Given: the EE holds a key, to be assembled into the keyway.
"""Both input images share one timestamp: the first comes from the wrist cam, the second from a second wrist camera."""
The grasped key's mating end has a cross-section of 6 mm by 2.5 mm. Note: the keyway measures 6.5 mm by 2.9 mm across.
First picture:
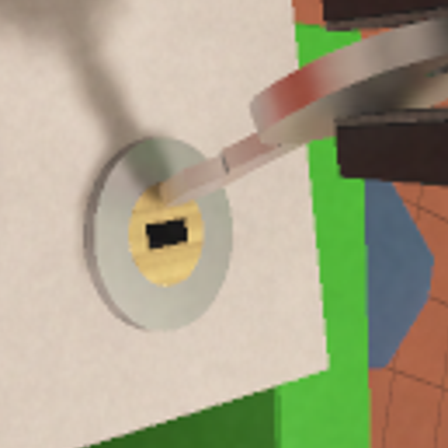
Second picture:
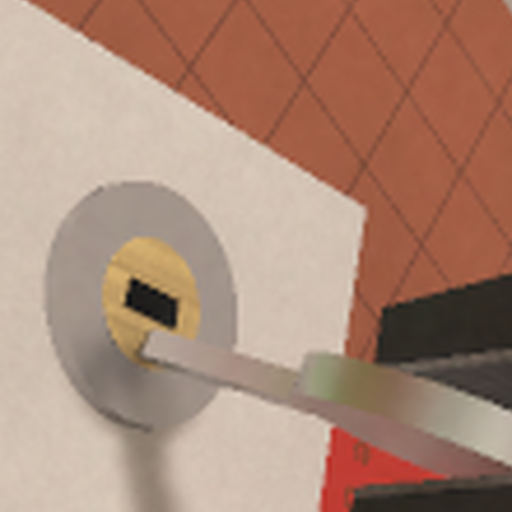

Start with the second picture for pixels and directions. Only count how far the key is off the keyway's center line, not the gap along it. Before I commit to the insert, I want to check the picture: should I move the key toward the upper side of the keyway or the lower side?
Move it toward the upper side in the picture.
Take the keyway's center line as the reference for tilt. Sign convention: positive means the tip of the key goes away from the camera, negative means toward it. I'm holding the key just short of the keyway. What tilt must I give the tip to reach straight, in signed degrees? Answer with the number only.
-5
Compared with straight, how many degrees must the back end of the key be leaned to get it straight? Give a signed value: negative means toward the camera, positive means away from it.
+5°
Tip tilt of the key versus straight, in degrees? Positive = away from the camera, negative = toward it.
+5°
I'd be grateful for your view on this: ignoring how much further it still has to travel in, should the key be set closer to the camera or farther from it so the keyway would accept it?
farther
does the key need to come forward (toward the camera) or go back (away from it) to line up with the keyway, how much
back, 2 mm
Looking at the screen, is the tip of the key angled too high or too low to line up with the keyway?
Too high
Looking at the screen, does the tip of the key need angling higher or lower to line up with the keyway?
Lower
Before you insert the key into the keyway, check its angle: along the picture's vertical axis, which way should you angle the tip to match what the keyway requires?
Down
